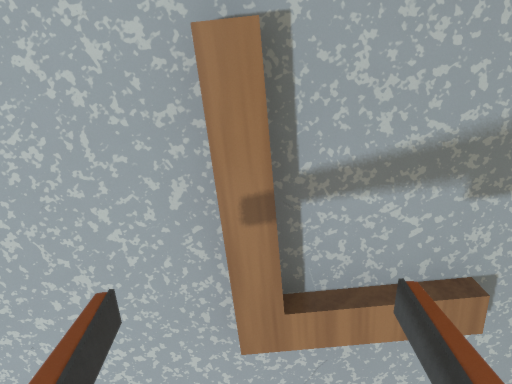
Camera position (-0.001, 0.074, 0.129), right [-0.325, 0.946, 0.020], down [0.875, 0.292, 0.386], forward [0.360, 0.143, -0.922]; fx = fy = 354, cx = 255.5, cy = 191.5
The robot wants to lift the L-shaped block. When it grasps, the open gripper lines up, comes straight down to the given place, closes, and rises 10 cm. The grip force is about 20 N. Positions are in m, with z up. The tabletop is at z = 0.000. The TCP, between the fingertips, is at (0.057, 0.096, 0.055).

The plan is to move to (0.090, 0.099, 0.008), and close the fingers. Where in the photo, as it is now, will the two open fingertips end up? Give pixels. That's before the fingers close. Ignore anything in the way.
(150, 290) and (322, 284)

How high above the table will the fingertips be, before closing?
0.008 m

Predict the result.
It's held firmly, and lifts cleanly.

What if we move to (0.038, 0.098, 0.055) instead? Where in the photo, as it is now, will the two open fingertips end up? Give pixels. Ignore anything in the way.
(142, 247) and (439, 237)

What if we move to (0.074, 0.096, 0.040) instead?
(124, 314) and (351, 305)

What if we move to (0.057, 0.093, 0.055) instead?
(108, 301) and (384, 291)

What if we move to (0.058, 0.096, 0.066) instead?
(101, 342) and (410, 330)

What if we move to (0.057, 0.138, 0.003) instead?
(264, 244) and (438, 238)

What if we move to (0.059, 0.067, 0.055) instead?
(1, 285) and (288, 274)

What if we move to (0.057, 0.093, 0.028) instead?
(139, 246) and (356, 238)
